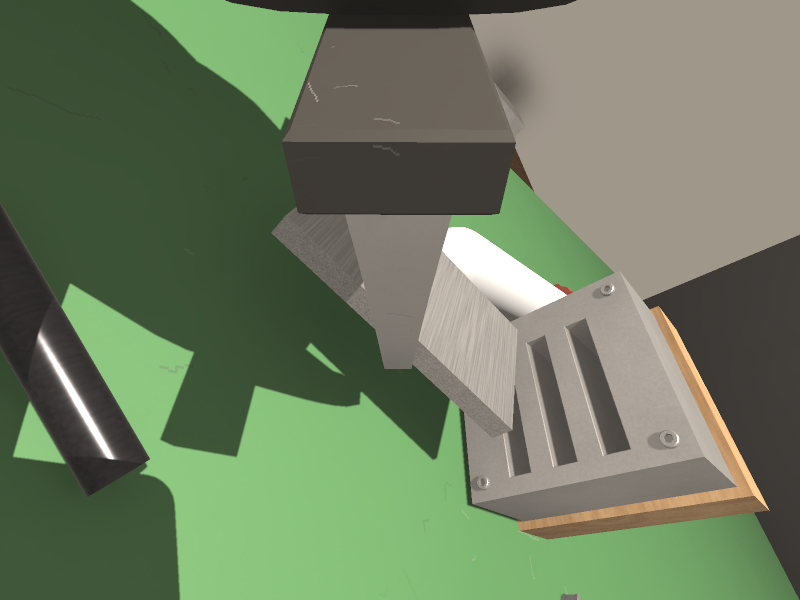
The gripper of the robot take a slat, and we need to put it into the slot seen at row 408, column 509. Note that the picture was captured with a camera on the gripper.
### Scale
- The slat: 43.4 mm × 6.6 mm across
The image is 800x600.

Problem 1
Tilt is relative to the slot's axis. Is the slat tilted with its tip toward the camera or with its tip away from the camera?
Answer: It's tilted 19° with its tip toward the camera.

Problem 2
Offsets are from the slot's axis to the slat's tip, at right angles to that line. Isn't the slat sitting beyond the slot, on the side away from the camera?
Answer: No

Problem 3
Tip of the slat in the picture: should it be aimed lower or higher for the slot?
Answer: higher

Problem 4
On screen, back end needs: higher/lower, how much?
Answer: Lower, 11°

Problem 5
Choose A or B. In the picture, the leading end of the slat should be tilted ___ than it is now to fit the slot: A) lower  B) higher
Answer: B

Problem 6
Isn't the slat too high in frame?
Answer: Yes

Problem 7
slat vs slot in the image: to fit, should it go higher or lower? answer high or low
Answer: low
